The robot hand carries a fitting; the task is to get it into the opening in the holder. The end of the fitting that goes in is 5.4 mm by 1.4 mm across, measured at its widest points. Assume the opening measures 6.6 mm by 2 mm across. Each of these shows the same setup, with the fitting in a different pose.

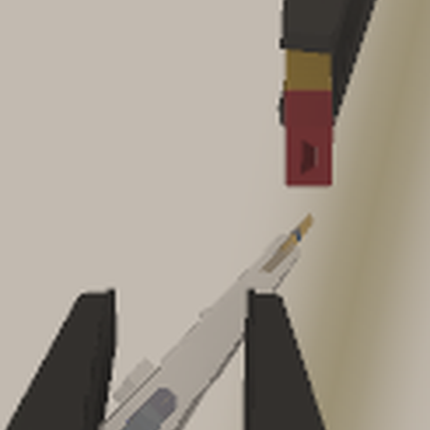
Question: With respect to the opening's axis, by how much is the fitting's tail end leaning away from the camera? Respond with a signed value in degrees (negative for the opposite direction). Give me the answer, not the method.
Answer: -14
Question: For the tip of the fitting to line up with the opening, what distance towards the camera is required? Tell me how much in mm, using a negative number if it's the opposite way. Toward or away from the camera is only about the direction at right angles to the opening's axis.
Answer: +10.0
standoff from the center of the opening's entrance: 3.3 mm

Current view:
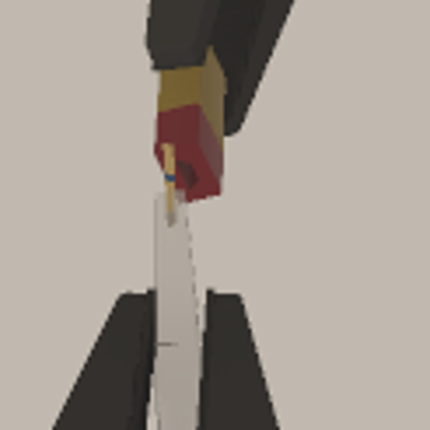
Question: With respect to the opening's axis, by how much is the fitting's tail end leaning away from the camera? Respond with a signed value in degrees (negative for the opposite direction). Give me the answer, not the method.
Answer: +19
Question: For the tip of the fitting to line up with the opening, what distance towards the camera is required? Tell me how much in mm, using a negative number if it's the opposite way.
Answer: -7.9
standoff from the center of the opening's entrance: 3.4 mm

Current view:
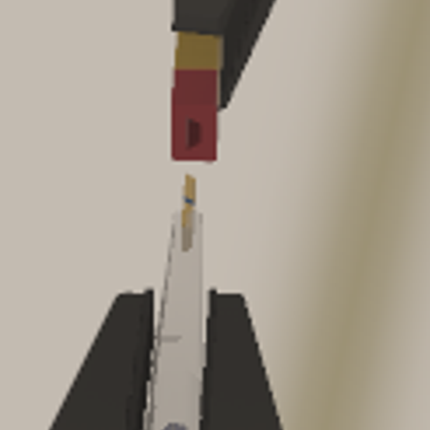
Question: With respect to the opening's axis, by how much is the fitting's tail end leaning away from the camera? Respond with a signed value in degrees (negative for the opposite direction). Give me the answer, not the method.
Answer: 0
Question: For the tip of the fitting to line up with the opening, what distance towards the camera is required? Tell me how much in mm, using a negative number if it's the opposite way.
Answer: 0.0
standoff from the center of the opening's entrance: 10.6 mm

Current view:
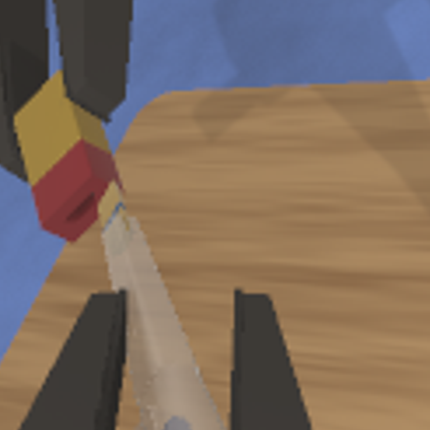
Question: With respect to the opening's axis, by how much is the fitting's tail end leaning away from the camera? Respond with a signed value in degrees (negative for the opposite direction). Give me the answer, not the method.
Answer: 0
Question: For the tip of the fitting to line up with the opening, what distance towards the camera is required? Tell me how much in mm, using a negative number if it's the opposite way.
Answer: -3.6
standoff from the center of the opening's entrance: 2.3 mm

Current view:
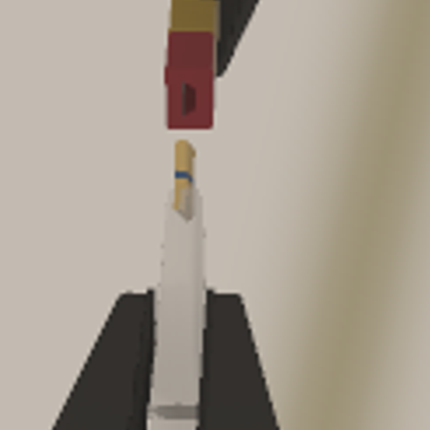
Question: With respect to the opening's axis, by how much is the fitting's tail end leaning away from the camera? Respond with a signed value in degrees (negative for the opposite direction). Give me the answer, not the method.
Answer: +26
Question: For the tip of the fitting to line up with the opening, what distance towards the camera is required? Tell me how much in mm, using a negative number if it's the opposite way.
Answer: +1.5
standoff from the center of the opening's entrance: 7.6 mm

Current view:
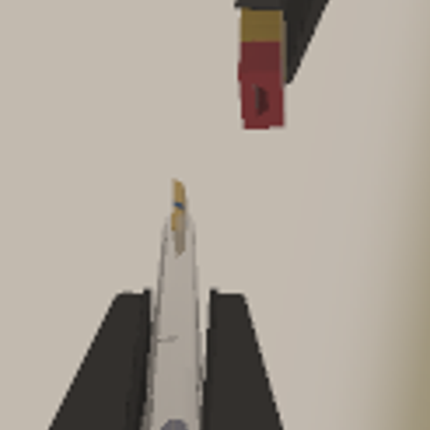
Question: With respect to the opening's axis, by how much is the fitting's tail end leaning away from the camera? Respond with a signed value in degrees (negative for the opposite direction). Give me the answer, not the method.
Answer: 0
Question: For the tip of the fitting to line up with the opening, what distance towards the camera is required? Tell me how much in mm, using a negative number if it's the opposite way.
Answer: -2.2
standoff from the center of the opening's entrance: 23.2 mm

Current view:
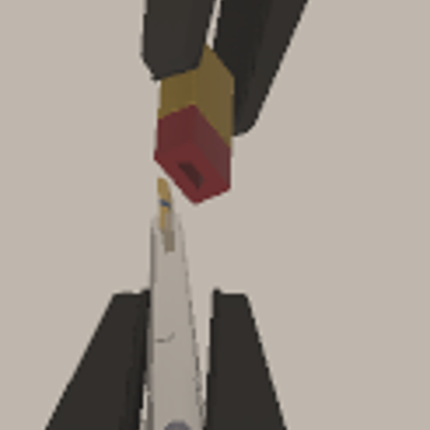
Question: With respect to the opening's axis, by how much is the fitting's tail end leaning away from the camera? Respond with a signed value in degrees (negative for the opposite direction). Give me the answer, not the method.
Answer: -2
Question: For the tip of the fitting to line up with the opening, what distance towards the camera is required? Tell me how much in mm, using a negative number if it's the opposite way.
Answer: -2.5
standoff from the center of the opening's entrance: 5.7 mm

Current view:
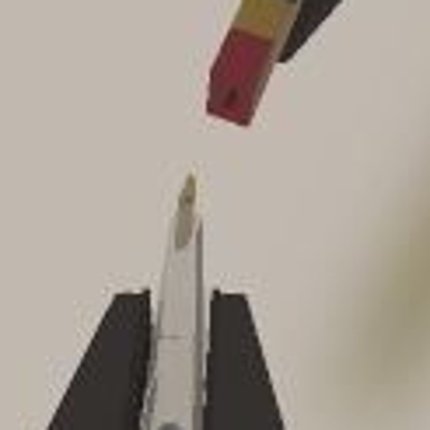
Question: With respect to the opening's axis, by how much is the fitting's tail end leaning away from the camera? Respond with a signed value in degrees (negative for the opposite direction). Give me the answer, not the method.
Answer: -17
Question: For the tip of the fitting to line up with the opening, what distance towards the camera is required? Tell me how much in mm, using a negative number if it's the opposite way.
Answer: +10.3
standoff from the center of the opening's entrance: 9.3 mm
